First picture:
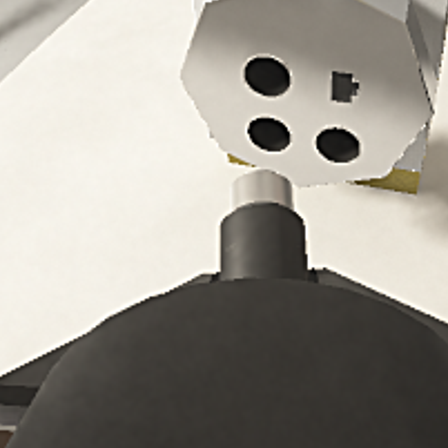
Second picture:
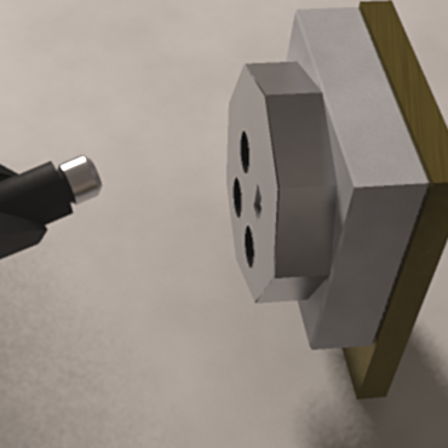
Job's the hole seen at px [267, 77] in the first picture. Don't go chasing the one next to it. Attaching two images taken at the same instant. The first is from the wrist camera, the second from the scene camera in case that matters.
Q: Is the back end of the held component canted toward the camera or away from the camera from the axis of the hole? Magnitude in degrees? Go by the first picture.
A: 4° away
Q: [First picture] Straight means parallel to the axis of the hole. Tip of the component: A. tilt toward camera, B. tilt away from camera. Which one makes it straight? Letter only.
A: B
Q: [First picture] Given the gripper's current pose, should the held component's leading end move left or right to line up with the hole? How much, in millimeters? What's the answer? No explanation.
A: 11 mm left
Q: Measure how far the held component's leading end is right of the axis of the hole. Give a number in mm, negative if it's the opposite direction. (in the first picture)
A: 11
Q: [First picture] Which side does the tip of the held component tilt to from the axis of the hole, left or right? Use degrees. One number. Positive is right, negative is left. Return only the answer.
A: -20
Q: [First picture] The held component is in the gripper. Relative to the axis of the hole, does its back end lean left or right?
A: Right
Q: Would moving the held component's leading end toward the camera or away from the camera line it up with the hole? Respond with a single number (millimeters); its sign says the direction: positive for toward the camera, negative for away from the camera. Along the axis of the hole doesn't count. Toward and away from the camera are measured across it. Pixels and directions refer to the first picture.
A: -14
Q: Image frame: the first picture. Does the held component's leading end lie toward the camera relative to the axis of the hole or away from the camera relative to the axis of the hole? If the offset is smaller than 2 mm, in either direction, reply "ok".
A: Toward
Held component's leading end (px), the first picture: (260, 182)
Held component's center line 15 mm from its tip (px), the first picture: (262, 231)
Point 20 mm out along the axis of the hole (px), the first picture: (251, 110)
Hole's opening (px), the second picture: (244, 152)
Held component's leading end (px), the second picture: (95, 172)
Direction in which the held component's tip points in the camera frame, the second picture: [0.90, -0.39, 0.18]
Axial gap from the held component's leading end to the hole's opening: 61 mm
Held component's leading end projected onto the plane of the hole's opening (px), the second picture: (254, 164)
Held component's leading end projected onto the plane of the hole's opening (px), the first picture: (309, 61)
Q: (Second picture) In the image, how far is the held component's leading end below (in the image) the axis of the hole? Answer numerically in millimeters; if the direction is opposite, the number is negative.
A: 5
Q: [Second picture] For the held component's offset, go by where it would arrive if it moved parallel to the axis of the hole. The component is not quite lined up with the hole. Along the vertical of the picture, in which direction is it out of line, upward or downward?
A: Downward
